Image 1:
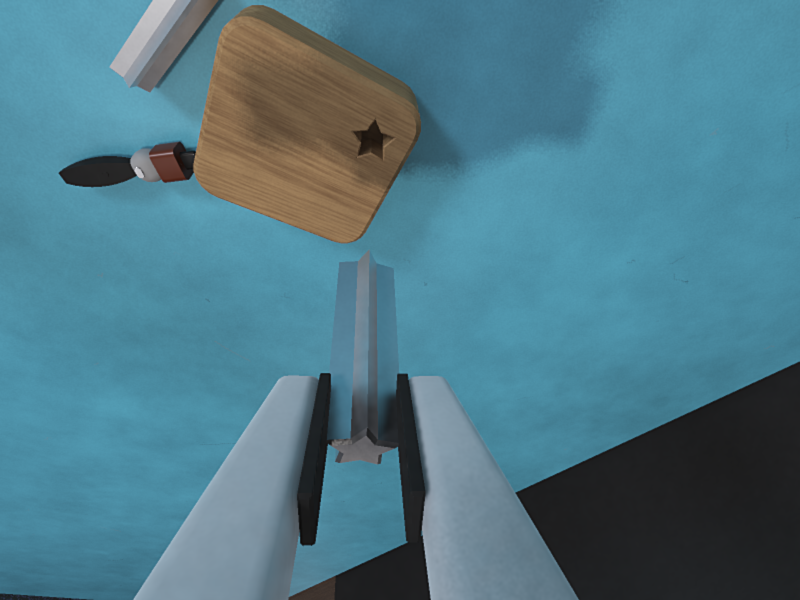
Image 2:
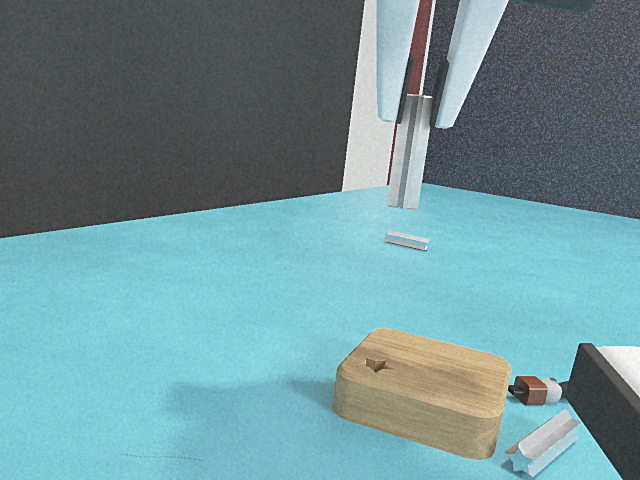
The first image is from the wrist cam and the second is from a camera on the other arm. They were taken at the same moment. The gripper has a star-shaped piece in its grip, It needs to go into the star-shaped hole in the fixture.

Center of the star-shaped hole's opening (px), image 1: (372, 141)
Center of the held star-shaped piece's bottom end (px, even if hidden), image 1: (365, 270)
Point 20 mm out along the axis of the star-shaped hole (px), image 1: (372, 168)
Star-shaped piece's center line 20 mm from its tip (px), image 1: (364, 334)
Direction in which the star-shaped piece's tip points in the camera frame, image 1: [-0.05, -0.70, 0.71]
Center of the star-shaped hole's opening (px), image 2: (375, 364)
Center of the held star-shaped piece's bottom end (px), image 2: (401, 207)
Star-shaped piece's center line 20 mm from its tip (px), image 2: (408, 158)
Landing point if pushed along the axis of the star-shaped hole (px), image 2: (379, 363)
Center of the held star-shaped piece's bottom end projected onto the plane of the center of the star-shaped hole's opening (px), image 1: (368, 144)

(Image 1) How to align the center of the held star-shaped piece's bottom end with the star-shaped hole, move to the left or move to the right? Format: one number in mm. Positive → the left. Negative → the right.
-1.6
